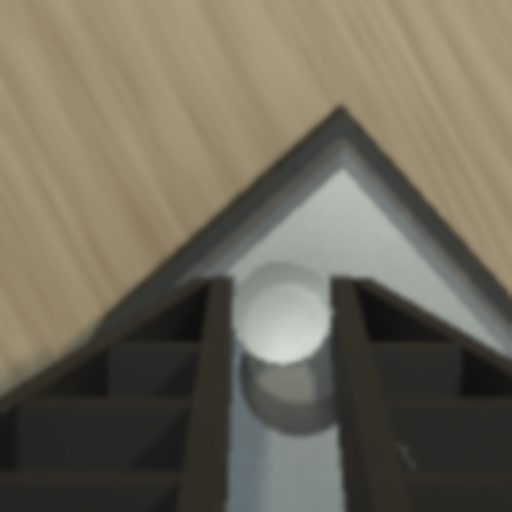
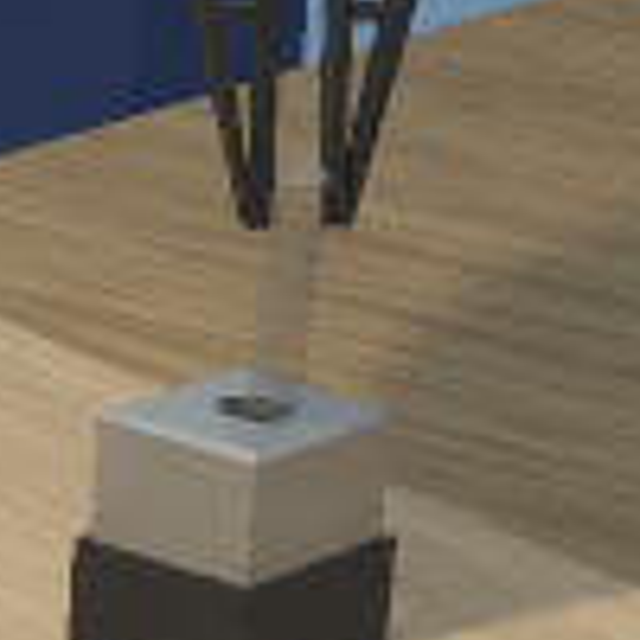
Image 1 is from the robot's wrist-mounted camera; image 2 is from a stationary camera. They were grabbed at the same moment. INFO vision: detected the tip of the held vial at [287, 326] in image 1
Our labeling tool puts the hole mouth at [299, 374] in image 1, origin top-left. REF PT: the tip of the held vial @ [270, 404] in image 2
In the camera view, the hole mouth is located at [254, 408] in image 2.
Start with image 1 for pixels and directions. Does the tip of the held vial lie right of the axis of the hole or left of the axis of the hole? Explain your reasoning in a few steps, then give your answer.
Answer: Tip at [287, 326], hole at [299, 374]
Gap along the axis ≈ 2.3 mm
Pushed straight in, it lands at [287, 322]
Its miss has a component of 12.0 px left
Scale that way ≈ 9.9 px/mm
Offset = 12.0 / 9.9 = 1.2 mm
Answer: left
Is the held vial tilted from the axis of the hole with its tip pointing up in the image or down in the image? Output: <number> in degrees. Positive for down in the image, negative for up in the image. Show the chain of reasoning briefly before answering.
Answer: Tip at [287, 326]
30 mm back along its center line: [282, 314]
If it were straight, that would be at [281, 386]
The difference has a component of 70.4 px up in the image
At about 11.8 px/mm, that's 70.4 / 11.8 = 6.0 mm
Its tail end leans asin(6.0 / 30) = 12° that way, so its tip points down in the image
Answer: 12
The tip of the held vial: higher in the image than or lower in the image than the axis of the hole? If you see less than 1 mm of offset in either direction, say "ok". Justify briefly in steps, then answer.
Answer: Tip at [287, 326], hole at [299, 374]
Gap along the axis ≈ 2.3 mm
Pushed straight in, it lands at [287, 322]
Its miss has a component of 52.2 px up in the image
Scale that way ≈ 10.04 px/mm
Offset = 52.2 / 10.04 = 5.2 mm
Answer: higher
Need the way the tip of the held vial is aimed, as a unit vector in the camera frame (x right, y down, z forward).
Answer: [0.02, 0.29, 0.96]
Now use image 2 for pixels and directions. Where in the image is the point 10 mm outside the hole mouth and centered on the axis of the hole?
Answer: [259, 342]
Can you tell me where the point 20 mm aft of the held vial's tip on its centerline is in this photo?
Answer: [287, 280]
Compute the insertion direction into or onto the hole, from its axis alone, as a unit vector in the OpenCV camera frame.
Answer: [-0.08, 0.89, 0.46]
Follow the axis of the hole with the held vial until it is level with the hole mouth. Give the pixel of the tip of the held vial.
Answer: [269, 419]
